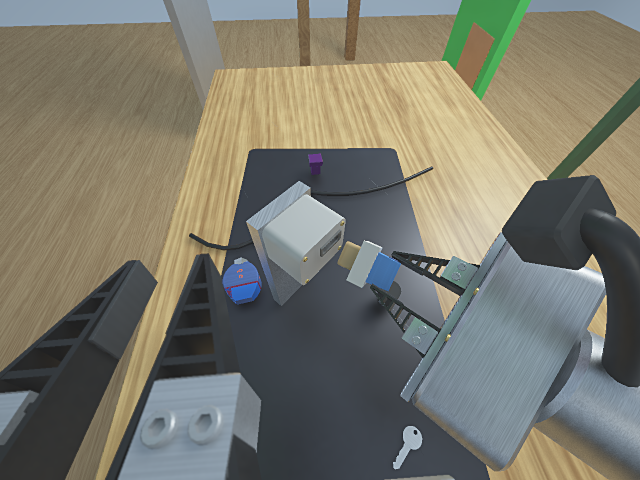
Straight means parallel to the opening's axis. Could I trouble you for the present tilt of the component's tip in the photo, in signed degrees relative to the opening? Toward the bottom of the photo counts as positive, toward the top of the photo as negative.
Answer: +10°
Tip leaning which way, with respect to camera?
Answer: Toward the camera.
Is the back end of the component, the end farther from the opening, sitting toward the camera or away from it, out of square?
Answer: Away from it
